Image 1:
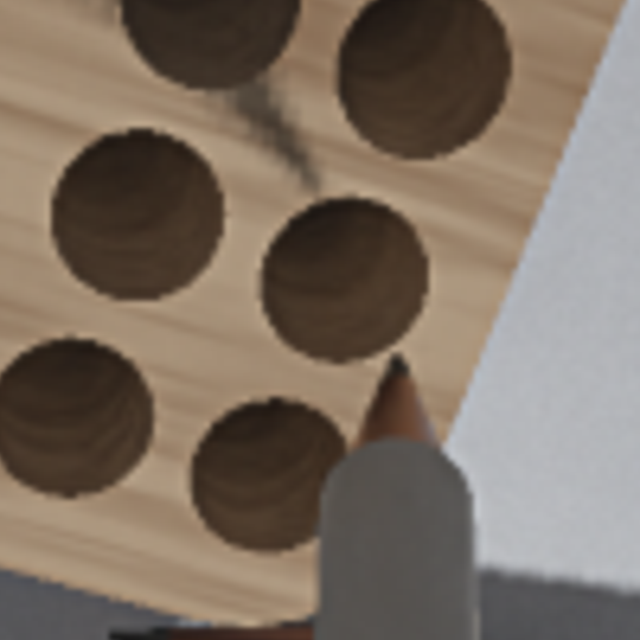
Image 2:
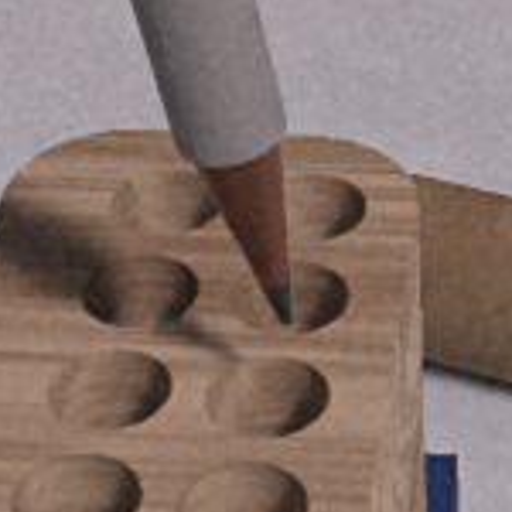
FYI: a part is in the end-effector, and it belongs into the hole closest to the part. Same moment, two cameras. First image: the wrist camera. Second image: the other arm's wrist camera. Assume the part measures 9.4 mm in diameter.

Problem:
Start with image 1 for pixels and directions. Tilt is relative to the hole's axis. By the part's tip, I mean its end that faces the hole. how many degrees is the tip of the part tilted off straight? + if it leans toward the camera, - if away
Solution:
-3°

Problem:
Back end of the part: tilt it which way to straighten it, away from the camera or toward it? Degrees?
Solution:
Away from the camera, 3°

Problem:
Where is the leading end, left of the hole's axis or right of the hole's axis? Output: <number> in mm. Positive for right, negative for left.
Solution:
1.5

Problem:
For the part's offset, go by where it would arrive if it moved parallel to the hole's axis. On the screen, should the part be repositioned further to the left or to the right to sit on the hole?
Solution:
It should be repositioned further to the left.

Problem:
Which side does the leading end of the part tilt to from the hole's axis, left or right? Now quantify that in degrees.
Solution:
9 degrees right

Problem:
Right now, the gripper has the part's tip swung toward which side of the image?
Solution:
Right

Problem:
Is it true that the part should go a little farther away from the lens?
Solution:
No
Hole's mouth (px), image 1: [344, 281]
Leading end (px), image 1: [396, 359]
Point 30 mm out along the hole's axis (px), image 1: [418, 488]
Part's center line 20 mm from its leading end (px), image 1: [396, 502]
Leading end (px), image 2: [286, 322]
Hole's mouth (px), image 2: [267, 396]
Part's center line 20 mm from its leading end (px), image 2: [234, 142]
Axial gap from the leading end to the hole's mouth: 9.2 mm
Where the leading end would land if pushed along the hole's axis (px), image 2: [292, 401]
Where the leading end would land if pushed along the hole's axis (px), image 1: [375, 299]

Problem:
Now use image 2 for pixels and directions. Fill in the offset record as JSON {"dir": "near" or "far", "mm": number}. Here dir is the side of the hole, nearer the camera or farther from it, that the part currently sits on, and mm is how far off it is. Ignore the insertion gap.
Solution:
{"dir": "near", "mm": 1.0}
